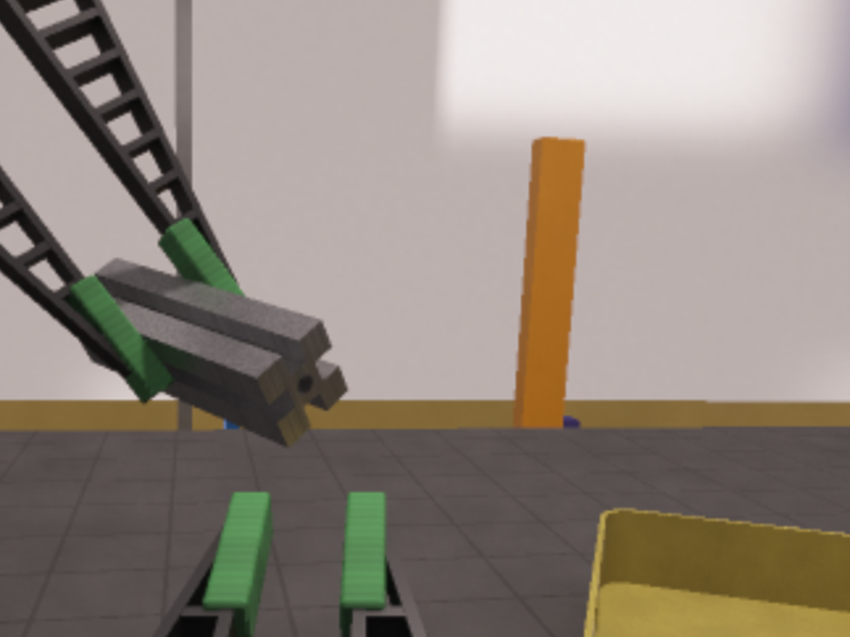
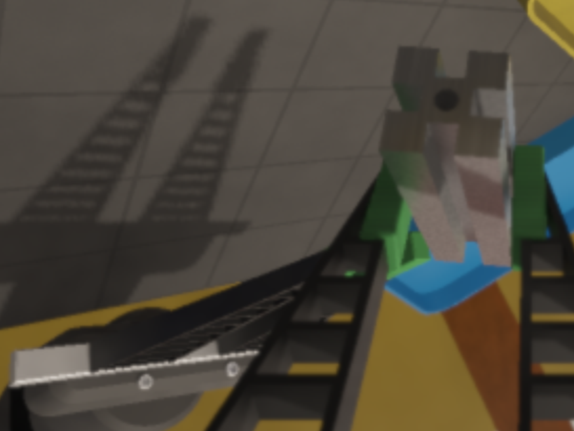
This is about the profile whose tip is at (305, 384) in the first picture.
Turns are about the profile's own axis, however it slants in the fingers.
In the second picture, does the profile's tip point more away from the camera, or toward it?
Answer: Away
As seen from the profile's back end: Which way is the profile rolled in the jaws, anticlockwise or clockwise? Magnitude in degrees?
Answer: Clockwise, 5°
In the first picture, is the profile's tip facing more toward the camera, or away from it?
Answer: Toward
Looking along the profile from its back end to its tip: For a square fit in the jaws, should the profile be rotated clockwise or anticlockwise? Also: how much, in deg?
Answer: Anticlockwise, 5°
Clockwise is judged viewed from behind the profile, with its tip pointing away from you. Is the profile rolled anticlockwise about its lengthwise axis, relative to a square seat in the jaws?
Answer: No
